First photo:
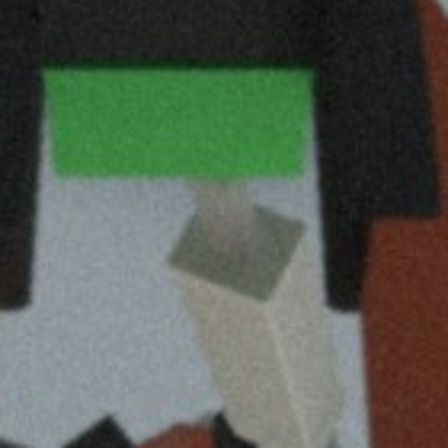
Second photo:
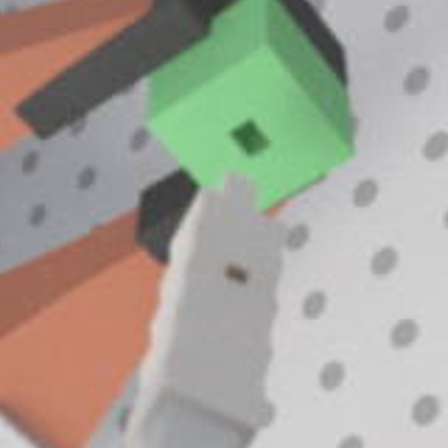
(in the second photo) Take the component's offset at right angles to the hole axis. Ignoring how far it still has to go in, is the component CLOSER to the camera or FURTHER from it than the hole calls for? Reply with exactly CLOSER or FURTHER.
CLOSER

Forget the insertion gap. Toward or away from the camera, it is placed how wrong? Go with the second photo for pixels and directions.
Too much toward the camera

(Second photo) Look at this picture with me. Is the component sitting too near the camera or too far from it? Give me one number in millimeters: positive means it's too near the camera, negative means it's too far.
+2.5 mm

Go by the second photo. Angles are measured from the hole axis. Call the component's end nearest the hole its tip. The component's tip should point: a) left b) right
a

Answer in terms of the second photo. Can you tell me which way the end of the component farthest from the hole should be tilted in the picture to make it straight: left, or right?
Right

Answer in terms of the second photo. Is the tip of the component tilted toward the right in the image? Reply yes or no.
yes

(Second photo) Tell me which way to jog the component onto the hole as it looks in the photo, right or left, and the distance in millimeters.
Right, 1.4 millimeters

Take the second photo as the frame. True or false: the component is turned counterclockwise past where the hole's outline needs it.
True

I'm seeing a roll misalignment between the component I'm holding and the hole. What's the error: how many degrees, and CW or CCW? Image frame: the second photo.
28° CCW

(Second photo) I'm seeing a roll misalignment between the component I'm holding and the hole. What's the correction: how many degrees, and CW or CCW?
28° CW

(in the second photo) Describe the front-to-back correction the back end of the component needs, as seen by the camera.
Leaning away from the camera
